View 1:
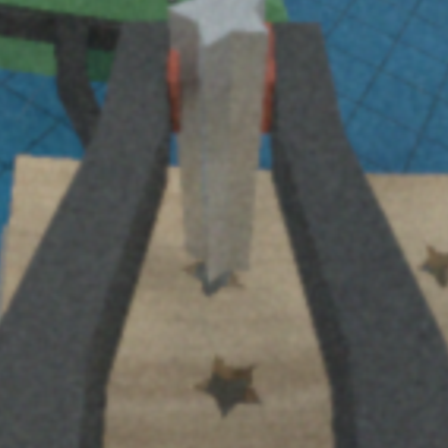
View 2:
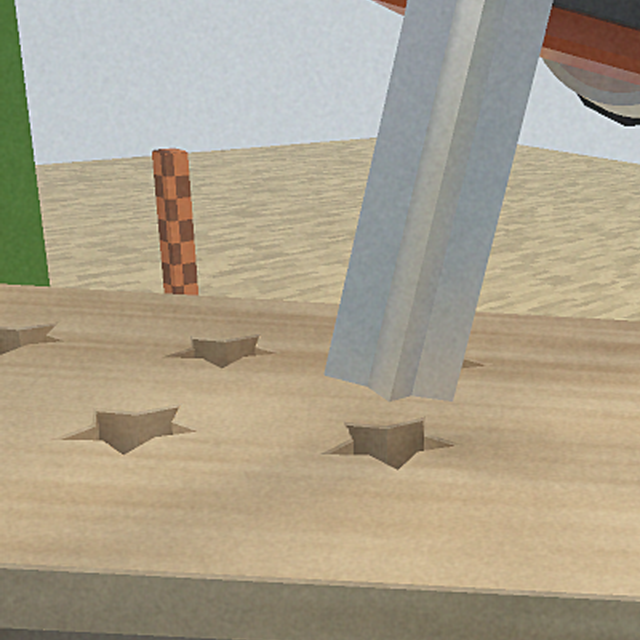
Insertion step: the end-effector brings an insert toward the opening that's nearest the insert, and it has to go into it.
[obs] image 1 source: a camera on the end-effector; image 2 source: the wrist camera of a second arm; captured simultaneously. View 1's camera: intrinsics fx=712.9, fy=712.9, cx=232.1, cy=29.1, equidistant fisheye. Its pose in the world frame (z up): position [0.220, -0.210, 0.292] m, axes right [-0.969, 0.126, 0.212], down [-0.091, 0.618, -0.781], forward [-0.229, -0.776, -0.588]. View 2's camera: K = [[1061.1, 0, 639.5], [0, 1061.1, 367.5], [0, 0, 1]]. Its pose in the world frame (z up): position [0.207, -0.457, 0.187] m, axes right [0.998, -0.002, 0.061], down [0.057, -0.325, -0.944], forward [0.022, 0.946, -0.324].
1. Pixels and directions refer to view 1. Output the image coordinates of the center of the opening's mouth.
[214, 270]
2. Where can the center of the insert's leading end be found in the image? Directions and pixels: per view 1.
[220, 253]
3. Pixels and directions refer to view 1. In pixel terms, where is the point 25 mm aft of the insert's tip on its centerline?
[220, 208]
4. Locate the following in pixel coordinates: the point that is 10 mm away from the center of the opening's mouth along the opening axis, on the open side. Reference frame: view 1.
[221, 251]
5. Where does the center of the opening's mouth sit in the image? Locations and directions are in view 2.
[390, 440]
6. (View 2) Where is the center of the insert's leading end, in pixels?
[389, 383]
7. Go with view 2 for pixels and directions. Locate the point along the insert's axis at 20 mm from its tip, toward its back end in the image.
[422, 244]
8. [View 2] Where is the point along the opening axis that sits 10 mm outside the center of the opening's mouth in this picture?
[389, 374]
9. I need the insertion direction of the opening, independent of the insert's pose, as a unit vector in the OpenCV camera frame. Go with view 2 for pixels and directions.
[-0.06, 0.94, 0.32]
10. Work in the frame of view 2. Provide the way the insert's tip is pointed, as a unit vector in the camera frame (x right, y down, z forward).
[-0.27, 0.94, 0.19]
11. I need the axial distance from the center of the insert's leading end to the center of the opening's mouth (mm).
9 mm
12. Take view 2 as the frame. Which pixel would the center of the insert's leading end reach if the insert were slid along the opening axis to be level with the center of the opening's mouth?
[390, 440]
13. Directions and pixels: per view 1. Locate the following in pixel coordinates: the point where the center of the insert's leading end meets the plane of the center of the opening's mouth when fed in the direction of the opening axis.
[214, 271]
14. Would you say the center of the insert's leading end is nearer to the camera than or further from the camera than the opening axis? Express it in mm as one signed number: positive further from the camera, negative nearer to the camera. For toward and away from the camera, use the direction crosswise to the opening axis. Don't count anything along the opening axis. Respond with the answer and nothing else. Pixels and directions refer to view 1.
0
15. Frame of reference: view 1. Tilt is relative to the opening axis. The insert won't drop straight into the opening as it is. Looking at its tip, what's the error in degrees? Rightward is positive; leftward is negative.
+8°
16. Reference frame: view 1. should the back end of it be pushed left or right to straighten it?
right
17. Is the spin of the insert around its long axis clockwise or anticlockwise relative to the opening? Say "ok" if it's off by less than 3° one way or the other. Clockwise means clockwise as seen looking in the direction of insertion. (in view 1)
Clockwise
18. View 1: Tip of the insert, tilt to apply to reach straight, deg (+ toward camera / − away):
11°
